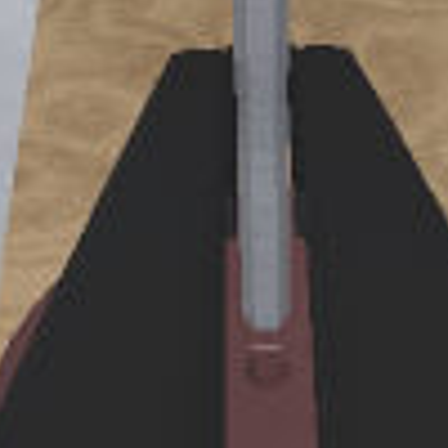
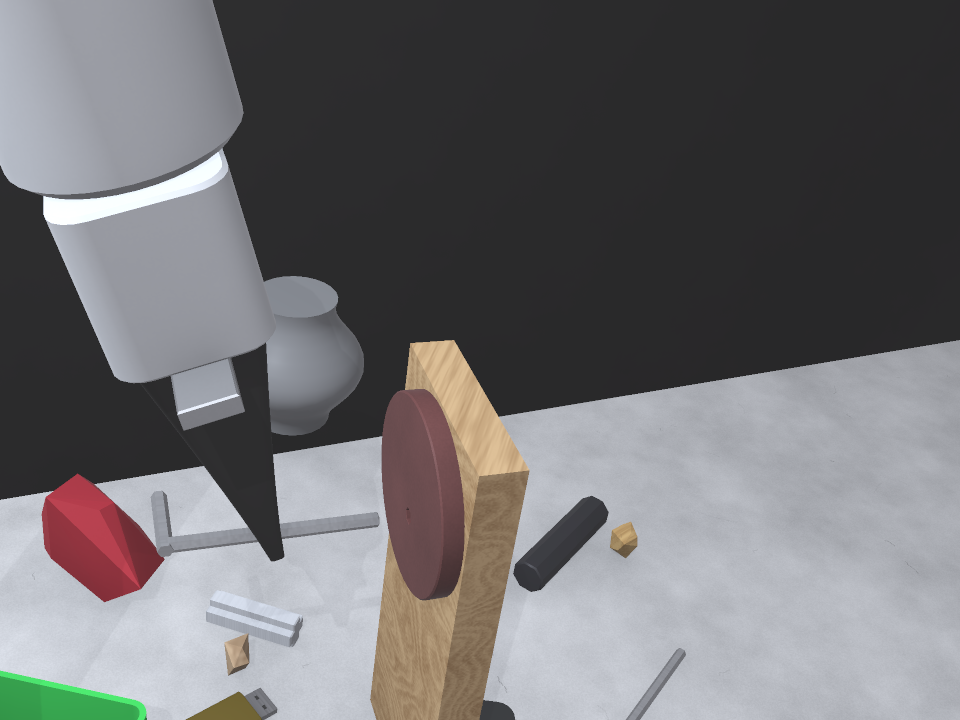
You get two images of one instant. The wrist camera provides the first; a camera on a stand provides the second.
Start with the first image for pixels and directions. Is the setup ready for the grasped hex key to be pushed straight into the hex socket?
Yes. It's lined up and straight, so guide it straight in.
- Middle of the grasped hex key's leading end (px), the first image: [266, 314]
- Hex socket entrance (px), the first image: [267, 367]
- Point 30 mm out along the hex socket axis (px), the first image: [262, 203]
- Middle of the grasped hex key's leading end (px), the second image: [378, 519]
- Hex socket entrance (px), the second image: [408, 515]
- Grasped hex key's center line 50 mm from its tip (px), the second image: [229, 537]
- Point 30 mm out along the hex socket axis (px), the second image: [322, 526]
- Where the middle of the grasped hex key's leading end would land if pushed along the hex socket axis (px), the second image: [408, 515]
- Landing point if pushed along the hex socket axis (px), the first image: [267, 369]
